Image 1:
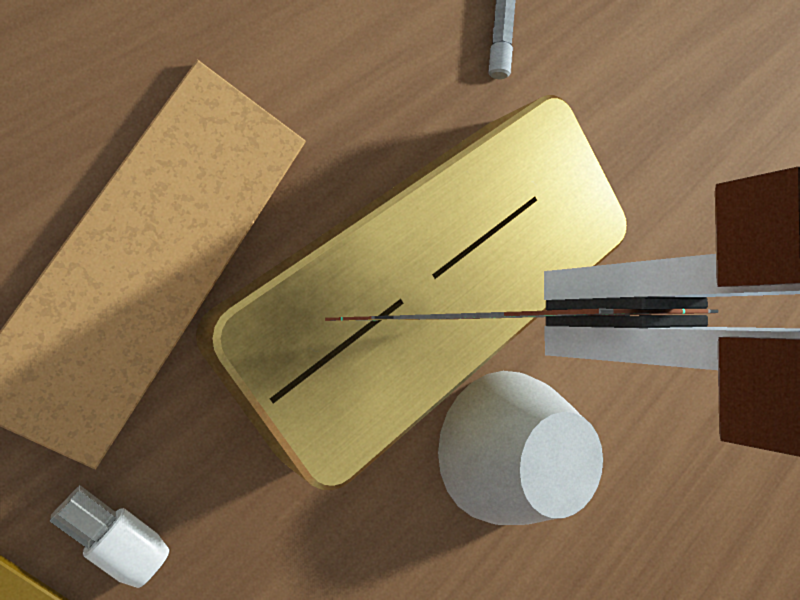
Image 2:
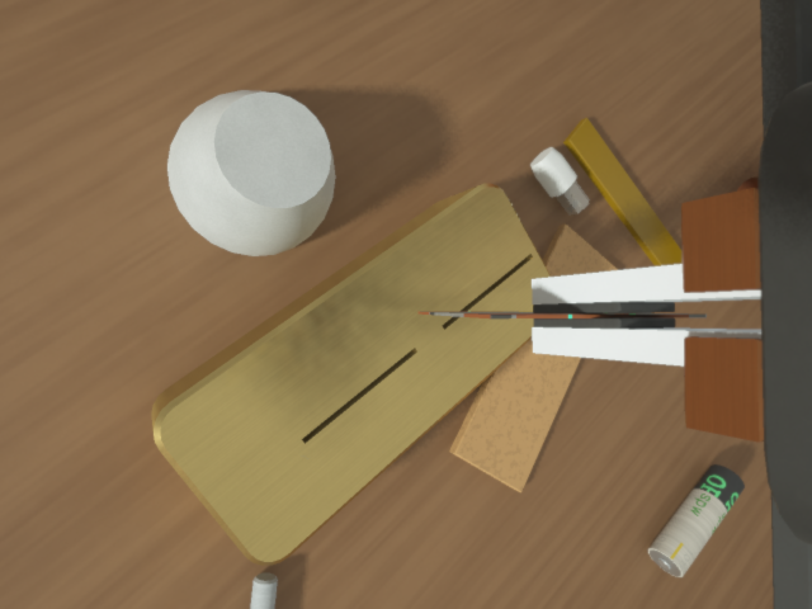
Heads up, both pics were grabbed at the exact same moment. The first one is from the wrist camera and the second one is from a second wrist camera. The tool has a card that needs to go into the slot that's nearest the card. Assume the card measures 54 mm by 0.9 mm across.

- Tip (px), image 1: [395, 318]
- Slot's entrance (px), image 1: [340, 348]
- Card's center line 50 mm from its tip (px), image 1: [527, 315]
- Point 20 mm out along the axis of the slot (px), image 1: [363, 351]
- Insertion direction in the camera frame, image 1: [-0.44, 0.02, 0.90]
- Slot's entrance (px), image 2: [489, 290]
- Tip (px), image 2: [486, 312]
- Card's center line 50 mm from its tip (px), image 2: [539, 314]
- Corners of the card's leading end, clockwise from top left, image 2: [421, 311], [548, 311], [548, 313], [421, 314]
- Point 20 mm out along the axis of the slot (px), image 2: [519, 287]
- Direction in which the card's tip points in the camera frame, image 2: [-0.17, 0.00, 0.99]
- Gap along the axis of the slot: 16 mm
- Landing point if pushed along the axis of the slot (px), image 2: [464, 313]
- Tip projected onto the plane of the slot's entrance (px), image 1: [375, 318]

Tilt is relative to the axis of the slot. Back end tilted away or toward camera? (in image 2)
toward

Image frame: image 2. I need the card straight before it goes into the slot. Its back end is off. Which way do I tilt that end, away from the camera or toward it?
Away from the camera.

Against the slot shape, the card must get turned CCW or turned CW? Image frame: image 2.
CCW

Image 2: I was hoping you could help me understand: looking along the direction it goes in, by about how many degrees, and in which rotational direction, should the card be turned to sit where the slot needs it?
34.5° counterclockwise

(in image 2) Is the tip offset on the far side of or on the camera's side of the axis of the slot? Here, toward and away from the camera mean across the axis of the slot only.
Camera's side

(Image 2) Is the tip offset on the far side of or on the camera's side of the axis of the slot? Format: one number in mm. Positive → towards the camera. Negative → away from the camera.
13

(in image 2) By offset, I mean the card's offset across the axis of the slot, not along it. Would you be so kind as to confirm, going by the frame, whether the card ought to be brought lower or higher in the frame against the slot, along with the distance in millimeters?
Higher, 9 mm

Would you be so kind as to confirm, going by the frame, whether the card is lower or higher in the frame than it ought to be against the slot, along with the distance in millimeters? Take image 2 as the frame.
Lower, 9 mm
